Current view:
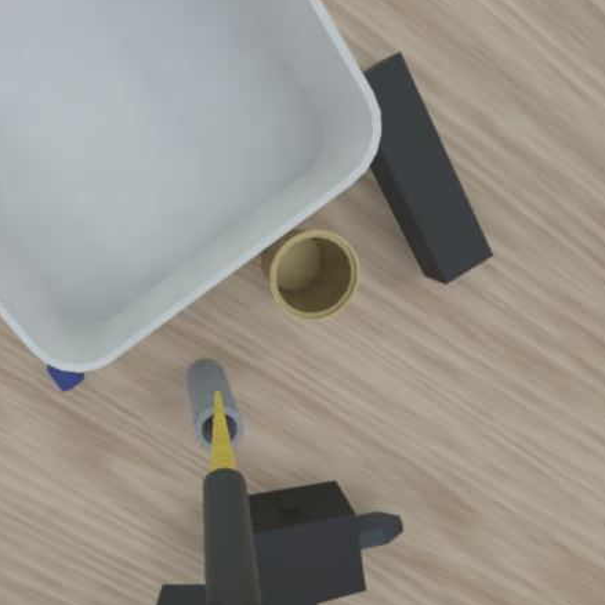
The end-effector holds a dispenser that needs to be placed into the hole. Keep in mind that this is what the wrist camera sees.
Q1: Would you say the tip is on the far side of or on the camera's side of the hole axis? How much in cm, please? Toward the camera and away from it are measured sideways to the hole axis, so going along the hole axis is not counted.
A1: 1.3 cm to the camera's side

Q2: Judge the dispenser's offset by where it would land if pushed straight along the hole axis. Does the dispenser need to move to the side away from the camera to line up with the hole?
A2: Yes

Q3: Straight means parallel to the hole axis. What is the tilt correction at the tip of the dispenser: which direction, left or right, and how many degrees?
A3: Left, 6°

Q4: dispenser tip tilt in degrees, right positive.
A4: 6

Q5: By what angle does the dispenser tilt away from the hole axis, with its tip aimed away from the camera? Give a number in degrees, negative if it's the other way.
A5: -7

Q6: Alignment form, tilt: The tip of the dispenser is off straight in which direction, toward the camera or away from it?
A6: The tip is off straight by 7° toward the camera.

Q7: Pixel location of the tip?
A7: [217, 392]

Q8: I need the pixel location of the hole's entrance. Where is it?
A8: [219, 430]

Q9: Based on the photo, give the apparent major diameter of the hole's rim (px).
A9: 36

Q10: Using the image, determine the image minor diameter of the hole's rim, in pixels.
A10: 33

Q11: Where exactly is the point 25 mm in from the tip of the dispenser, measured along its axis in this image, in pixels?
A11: [220, 432]

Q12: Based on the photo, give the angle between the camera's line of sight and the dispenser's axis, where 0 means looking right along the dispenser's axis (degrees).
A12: 28

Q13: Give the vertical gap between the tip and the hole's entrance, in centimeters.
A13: 0.1

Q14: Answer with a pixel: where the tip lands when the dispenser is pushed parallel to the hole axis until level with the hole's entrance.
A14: [217, 391]
